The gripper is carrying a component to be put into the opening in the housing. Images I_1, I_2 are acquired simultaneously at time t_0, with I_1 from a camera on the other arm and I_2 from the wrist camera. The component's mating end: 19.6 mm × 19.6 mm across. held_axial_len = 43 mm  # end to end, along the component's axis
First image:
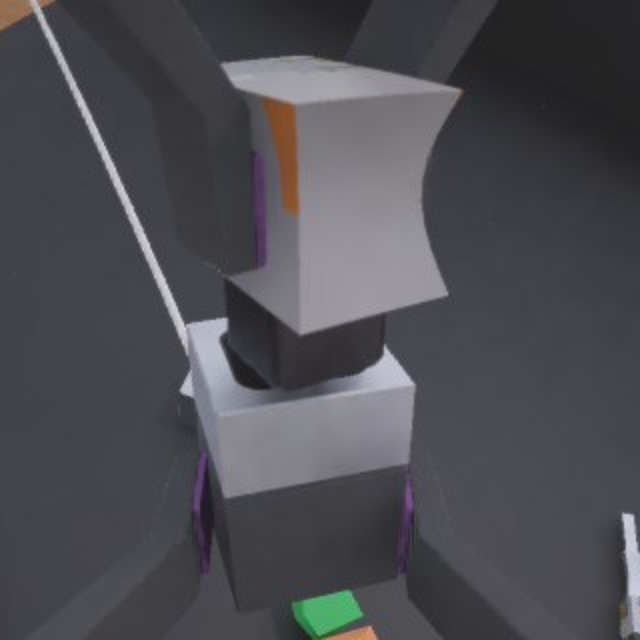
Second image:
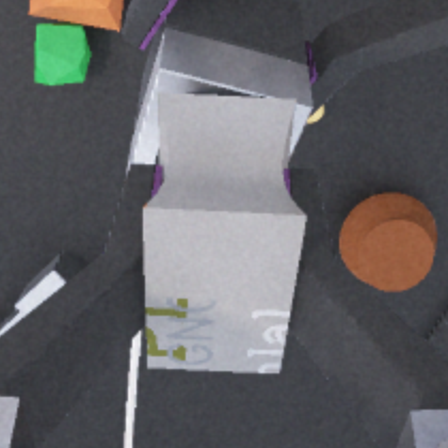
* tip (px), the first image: (304, 351)
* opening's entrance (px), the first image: (291, 349)
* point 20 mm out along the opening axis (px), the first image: (288, 237)
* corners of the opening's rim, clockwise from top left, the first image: (219, 331), (332, 314), (372, 370), (243, 391)
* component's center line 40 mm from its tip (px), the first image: (300, 95)
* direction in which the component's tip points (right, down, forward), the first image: [0.02, 0.76, 0.64]
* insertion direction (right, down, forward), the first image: [0.02, 0.76, 0.64]
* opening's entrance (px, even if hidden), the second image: (214, 149)
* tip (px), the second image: (223, 132)
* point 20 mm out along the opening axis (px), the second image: (212, 216)
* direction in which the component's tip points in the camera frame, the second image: [0.04, -0.68, 0.73]
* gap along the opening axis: 3.4 mm
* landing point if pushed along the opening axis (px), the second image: (223, 121)
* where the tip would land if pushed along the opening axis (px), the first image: (305, 370)
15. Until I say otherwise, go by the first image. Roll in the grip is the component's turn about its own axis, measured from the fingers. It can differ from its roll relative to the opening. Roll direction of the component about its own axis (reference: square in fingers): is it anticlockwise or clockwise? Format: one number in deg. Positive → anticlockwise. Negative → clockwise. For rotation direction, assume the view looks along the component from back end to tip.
-1
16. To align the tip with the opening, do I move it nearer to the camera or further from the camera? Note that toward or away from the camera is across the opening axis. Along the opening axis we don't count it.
further
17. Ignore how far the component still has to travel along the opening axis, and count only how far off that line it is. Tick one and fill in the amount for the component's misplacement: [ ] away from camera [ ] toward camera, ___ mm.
Toward camera, 6.9 mm
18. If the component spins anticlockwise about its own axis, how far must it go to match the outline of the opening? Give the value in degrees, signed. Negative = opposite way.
-14
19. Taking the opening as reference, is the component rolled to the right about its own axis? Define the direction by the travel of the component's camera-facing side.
yes
